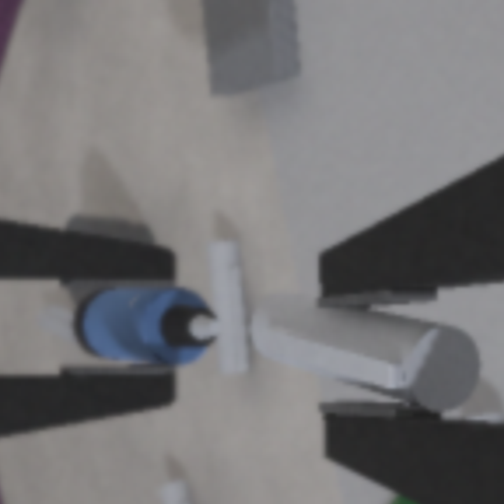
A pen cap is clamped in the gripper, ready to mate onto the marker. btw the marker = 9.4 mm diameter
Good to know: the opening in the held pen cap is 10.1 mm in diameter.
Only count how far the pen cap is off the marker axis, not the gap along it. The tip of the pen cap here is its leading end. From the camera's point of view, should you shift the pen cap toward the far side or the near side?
The far side

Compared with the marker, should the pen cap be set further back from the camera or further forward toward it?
Further back

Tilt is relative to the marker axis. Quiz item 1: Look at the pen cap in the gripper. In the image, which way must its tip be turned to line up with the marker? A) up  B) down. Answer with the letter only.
B

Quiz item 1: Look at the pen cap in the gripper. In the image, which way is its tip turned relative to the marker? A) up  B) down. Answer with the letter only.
A
